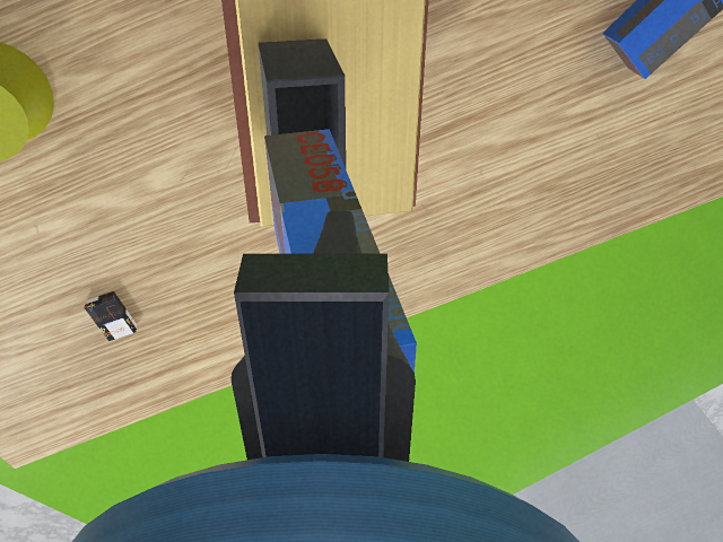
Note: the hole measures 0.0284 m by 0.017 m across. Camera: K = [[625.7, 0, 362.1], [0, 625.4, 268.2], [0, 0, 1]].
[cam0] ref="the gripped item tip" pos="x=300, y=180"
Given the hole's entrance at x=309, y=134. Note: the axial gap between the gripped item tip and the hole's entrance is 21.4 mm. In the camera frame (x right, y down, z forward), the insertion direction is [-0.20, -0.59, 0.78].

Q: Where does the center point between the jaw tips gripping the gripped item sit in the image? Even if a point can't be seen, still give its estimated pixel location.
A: x=342, y=301

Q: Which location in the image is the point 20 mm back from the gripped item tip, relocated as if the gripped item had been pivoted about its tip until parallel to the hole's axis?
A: x=310, y=221

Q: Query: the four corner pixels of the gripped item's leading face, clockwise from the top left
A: x=264, y=135, x=329, y=128, x=332, y=220, x=274, y=227

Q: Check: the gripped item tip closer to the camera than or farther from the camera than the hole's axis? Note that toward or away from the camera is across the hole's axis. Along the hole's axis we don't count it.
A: Farther

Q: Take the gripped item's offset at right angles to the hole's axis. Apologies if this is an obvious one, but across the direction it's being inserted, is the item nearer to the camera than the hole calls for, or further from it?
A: further

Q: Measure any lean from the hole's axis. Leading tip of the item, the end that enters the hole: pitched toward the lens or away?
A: Toward the lens

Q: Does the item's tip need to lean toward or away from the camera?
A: It needs to lean away from the camera.

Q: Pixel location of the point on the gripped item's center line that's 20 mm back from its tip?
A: x=313, y=224

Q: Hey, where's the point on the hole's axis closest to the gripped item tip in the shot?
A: x=319, y=169

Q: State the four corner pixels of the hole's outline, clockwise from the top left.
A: x=274, y=88, x=337, y=83, x=339, y=176, x=282, y=181

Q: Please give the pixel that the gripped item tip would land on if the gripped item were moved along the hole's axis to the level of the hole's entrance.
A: x=291, y=144

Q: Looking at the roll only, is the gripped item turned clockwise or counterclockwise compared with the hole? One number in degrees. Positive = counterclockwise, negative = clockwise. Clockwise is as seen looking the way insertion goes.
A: 0.7

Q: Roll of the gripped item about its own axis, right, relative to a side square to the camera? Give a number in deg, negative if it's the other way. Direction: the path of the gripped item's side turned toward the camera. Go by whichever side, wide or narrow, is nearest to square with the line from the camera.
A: 10.4

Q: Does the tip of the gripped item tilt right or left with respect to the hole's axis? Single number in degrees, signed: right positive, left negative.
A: -1.1

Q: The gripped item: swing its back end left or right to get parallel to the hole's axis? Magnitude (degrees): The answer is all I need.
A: Left, 1.1°
